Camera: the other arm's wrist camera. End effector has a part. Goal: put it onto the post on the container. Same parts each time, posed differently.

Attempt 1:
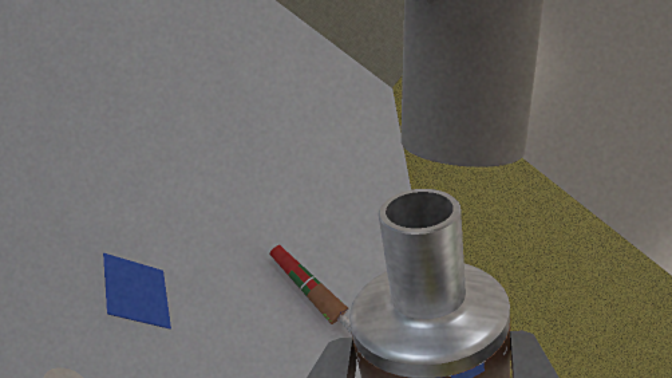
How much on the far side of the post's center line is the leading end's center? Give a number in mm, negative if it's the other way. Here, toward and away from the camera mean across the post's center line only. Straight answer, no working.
-5.9
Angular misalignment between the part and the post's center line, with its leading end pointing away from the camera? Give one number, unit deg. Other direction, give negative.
-10.8
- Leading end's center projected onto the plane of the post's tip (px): [467, 228]

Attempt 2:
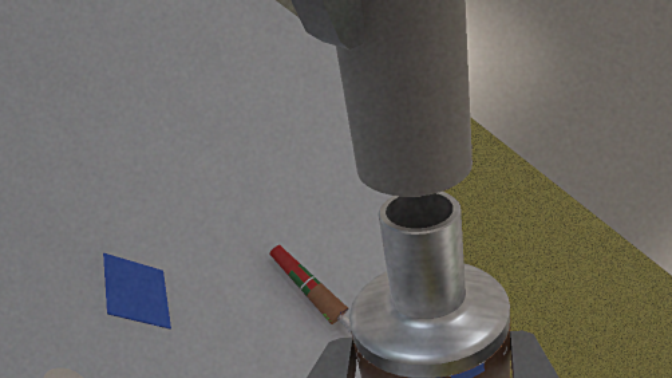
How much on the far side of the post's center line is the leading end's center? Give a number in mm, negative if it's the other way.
0.0
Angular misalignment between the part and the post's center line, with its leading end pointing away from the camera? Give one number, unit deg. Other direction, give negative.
0.0
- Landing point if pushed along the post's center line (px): [419, 209]

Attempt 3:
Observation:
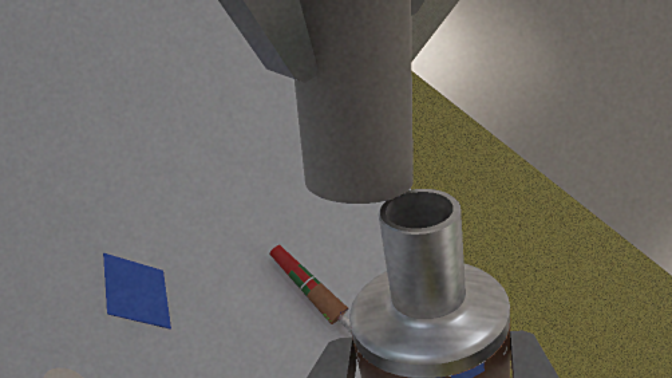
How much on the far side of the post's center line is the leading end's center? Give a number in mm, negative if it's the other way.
7.3
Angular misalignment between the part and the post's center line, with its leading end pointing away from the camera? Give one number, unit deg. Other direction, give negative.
-7.2
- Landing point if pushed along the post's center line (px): [361, 190]

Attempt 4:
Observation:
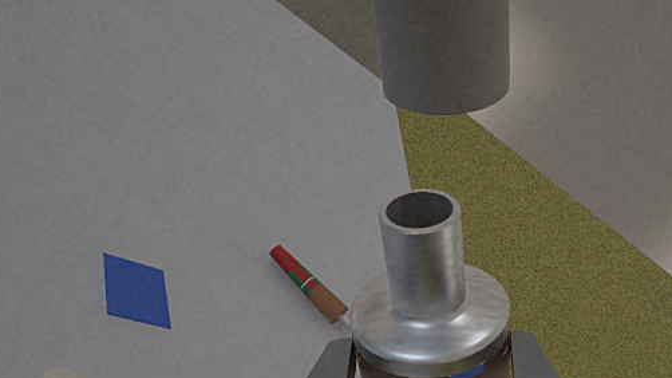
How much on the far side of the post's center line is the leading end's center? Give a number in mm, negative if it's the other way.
-1.7
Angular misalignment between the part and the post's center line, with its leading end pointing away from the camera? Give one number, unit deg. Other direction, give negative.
0.0
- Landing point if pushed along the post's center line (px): [454, 213]

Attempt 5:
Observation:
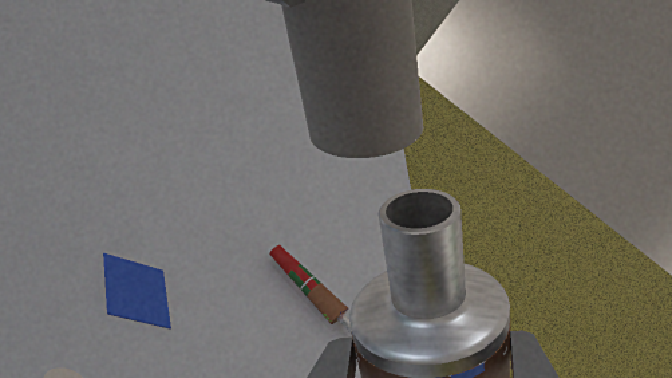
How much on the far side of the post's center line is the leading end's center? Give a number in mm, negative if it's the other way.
6.1
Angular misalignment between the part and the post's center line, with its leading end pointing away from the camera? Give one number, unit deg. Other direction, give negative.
0.0
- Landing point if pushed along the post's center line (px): [376, 192]

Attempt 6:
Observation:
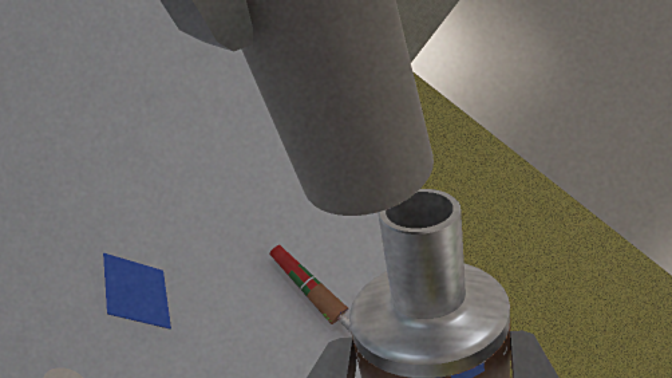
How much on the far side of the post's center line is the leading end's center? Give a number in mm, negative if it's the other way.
-11.7
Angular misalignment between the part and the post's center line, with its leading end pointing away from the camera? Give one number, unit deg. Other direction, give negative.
7.4
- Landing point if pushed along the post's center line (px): [382, 259]

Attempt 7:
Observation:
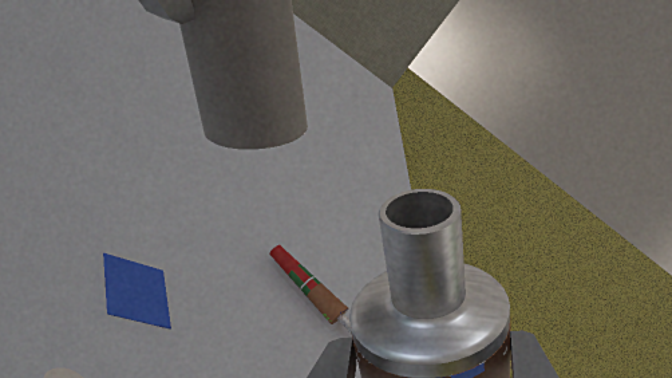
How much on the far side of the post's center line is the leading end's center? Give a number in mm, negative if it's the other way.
25.1
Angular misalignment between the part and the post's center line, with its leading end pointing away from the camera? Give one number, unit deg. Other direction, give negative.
-3.8
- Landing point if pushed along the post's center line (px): [263, 153]

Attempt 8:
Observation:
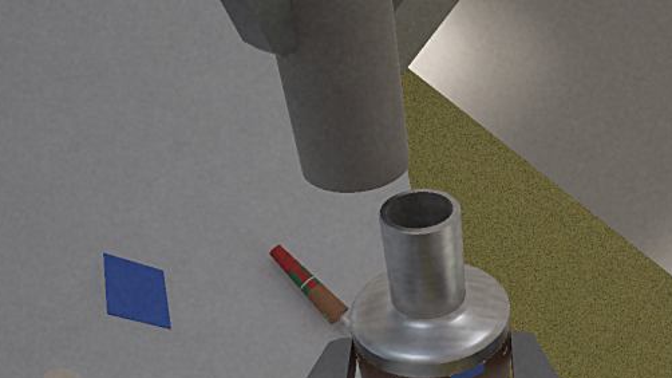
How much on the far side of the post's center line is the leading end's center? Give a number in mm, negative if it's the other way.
8.3
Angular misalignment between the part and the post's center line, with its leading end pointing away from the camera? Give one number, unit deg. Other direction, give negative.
0.0
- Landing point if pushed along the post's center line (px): [360, 187]
